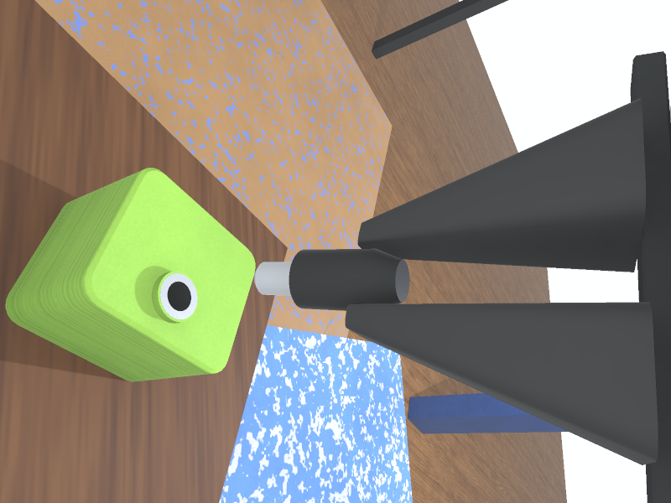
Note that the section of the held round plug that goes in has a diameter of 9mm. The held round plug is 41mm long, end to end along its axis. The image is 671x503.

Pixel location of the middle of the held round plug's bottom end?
[261, 278]
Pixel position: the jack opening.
[179, 296]
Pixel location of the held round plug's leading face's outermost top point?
[260, 266]
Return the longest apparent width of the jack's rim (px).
30 px
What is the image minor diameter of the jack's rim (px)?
23 px
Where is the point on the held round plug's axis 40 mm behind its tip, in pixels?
[398, 280]
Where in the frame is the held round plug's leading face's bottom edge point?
[261, 289]
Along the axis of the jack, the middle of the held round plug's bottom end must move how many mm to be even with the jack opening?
33.0 mm
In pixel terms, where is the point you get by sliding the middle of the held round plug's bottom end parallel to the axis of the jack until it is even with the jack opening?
[179, 296]
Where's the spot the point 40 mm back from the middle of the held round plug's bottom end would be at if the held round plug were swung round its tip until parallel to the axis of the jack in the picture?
[391, 249]
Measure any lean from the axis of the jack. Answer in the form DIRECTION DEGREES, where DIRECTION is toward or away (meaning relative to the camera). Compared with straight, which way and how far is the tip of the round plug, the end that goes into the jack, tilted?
toward 2.9
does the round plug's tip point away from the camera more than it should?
no
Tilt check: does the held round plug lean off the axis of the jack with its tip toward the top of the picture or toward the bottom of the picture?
Up
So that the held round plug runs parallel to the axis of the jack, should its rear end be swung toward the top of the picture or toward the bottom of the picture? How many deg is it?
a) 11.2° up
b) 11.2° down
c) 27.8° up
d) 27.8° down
a
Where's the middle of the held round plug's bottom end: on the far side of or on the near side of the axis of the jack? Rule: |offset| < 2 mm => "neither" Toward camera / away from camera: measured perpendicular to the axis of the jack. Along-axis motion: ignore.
neither
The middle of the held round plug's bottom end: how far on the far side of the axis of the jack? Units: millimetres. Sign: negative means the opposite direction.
-0.1
